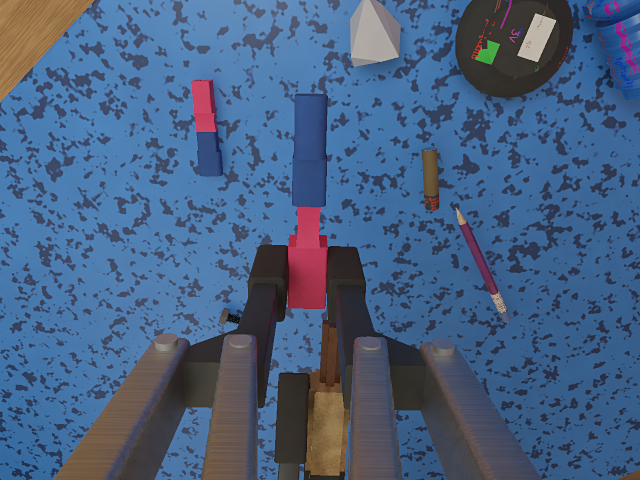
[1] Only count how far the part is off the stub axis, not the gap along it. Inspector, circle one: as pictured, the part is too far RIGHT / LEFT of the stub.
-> Left
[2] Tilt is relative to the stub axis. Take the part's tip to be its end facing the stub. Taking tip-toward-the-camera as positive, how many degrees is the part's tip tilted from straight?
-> 2 degrees
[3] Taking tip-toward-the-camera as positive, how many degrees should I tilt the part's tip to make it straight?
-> -2 degrees
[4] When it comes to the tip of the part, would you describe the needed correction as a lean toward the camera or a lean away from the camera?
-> Away
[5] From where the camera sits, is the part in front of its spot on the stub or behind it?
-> in front
